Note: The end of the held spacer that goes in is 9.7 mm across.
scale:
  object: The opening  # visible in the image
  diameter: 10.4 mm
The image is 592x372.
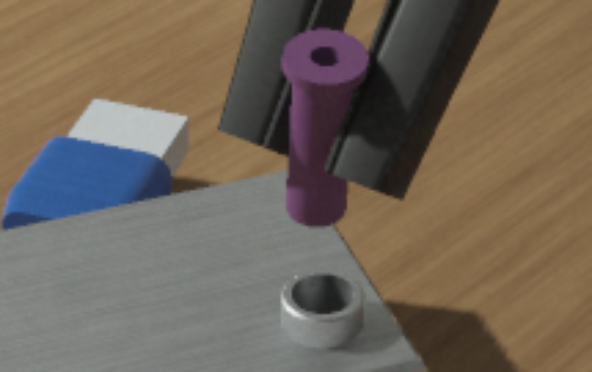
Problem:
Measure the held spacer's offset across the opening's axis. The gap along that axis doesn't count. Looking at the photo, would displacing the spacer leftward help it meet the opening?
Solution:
No
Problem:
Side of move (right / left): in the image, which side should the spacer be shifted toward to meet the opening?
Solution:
Right
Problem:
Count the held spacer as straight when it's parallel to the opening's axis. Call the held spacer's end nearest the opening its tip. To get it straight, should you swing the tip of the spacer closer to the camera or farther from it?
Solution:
closer
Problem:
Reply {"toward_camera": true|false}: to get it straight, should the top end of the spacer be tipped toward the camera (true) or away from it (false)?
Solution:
{"toward_camera": false}
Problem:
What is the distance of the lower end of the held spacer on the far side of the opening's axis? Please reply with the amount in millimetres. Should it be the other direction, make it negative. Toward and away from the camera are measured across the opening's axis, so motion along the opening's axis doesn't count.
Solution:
-2.7
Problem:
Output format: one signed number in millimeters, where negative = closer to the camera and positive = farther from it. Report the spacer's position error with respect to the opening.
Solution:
-2.7
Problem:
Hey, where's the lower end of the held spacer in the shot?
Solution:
[316, 205]
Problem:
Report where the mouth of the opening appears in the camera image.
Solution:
[323, 293]
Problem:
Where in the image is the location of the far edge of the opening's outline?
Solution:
[323, 274]
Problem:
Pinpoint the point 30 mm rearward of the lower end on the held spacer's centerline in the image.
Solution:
[325, 56]
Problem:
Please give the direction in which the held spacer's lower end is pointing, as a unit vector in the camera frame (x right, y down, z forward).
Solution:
[-0.07, 0.88, 0.47]
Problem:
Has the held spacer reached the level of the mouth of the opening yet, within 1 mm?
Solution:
no
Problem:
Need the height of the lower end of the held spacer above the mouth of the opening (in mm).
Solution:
18.9 mm
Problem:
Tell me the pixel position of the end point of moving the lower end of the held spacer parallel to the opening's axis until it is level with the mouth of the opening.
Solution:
[313, 304]
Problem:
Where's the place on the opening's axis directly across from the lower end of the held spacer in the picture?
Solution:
[326, 195]
